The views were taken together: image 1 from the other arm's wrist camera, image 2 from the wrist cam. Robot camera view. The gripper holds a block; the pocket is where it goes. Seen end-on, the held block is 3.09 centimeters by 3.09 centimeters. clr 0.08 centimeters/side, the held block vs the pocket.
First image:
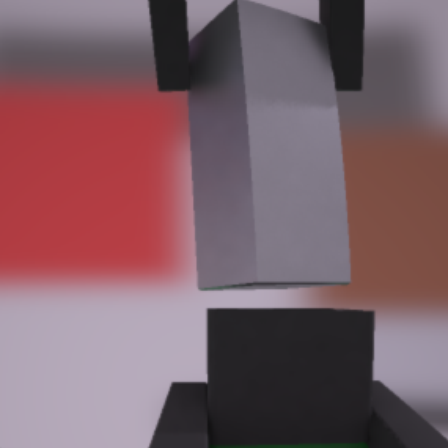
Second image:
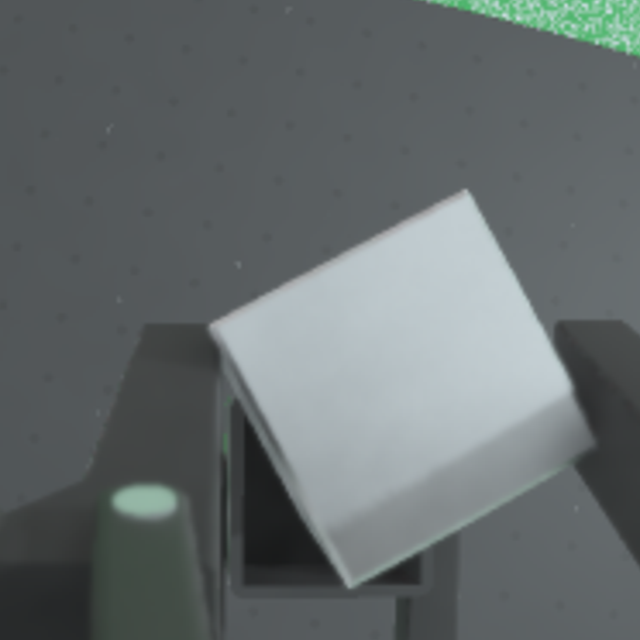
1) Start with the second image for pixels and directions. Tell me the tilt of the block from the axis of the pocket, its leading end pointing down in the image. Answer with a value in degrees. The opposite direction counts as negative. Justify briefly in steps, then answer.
Leading end at x=338, y=397
50 mm back along its center line: x=375, y=392
If it were straight, that would be at x=390, y=395
The difference has a component of 3.0 px up in the image
At about 7.76 px/mm, that's 3.0 / 7.76 = 0.4 mm
Its rear end leans asin(0.4 / 50) = 0° that way
Answer: 0

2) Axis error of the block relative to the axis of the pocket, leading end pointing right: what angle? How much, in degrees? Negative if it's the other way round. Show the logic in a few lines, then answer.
Leading end at x=338, y=397
50 mm back along its center line: x=375, y=392
If it were straight, that would be at x=390, y=395
The difference has a component of 15.0 px left
At about 7.61 px/mm, that's 15.0 / 7.61 = 2.0 mm
Its rear end leans asin(2.0 / 50) = 2° that way, so its leading end points right
Answer: 2

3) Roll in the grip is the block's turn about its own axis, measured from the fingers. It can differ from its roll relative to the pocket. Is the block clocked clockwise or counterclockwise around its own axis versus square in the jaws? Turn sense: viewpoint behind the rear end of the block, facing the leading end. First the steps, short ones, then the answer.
Across its leading end, its midline runs from x=298, y=322 to x=378, y=472
Square in the fingers, that would run from x=337, y=313 to x=339, y=482
So it's rolled about 28° counterclockwise
Answer: counterclockwise

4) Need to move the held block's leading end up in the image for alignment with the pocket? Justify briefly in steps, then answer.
Leading end at x=338, y=397, pocket at x=334, y=496
Gap along the axis ≈ 5.7 mm
Pushed straight in, it lands at x=334, y=397
Its miss has a component of 98.6 px up in the image
Scale that way ≈ 5.6 px/mm
Offset = 98.6 / 5.6 = 17.6 mm
Answer: no

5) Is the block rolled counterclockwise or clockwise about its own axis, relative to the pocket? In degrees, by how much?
counterclockwise, 28°

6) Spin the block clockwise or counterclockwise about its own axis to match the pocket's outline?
clockwise

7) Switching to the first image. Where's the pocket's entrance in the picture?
x=281, y=308

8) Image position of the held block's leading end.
x=272, y=287

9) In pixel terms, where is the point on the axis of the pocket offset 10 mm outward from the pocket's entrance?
x=281, y=267

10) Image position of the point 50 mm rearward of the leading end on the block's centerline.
x=261, y=117

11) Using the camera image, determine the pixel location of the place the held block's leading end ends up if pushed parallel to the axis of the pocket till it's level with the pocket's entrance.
x=272, y=307

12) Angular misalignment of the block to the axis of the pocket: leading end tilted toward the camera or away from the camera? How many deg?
0°

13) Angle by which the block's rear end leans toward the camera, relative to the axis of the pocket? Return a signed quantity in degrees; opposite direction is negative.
0

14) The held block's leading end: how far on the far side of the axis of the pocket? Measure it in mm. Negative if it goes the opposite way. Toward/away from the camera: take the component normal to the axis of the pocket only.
17.4

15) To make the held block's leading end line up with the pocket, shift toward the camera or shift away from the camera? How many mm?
toward, 17.4 mm
